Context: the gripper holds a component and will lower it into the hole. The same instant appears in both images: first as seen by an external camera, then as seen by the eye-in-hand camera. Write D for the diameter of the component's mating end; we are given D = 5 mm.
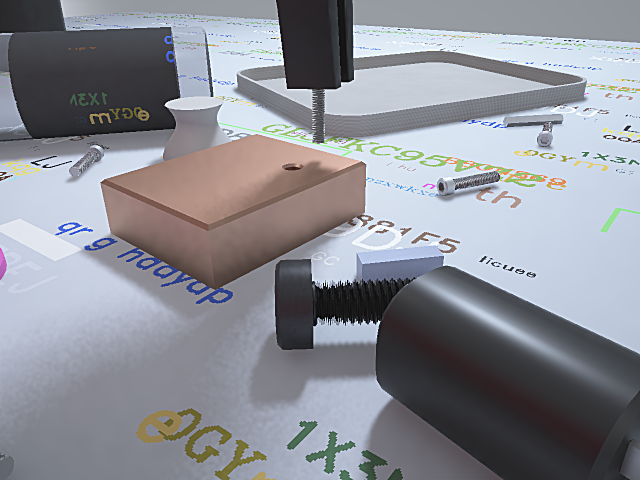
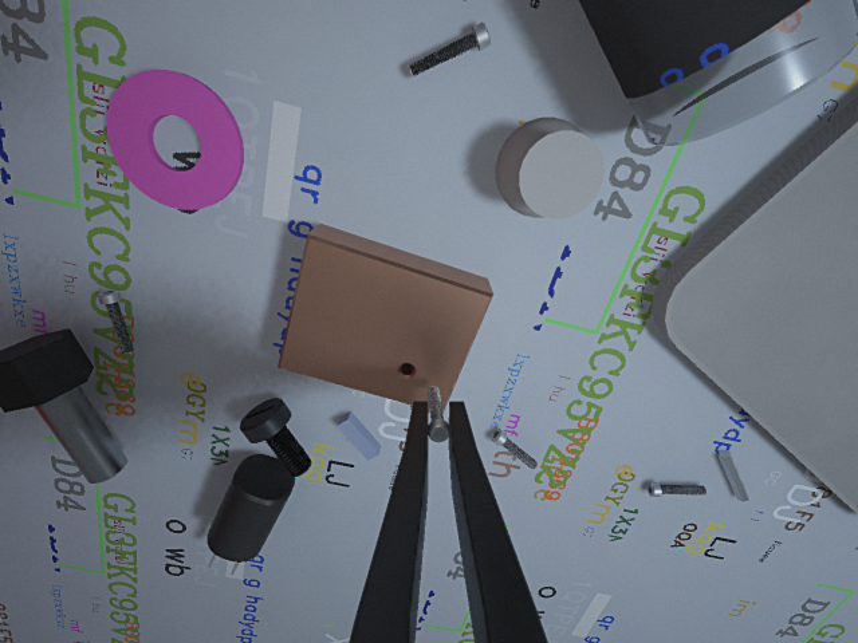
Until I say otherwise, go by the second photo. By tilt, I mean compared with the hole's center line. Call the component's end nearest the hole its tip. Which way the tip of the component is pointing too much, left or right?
It points too much to the left.
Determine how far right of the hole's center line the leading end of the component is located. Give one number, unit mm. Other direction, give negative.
+12
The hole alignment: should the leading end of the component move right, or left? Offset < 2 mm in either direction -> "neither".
left
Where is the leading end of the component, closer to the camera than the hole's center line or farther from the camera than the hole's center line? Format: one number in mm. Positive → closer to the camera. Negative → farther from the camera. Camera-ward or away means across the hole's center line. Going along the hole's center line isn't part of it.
-5
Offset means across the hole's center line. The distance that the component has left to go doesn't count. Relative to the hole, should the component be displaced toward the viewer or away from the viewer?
Toward the viewer
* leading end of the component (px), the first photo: (318, 142)
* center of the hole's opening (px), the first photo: (292, 166)
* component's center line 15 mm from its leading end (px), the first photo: (318, 102)
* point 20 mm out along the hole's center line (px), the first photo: (290, 113)
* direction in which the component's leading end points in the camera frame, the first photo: [0.00, 0.92, 0.39]
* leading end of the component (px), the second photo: (433, 390)
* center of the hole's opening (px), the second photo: (406, 370)
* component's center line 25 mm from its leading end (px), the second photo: (438, 427)
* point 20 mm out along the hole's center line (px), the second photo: (404, 396)
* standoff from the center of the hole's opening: 7 mm
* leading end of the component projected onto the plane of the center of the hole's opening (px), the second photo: (433, 382)
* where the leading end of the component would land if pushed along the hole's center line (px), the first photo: (318, 159)
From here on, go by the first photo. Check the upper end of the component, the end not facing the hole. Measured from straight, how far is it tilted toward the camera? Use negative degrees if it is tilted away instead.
-3.9°
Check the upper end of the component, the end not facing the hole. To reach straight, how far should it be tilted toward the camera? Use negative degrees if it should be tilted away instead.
3.9°
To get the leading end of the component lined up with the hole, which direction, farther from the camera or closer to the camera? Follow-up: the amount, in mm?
closer, 8 mm
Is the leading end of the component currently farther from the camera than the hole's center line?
yes
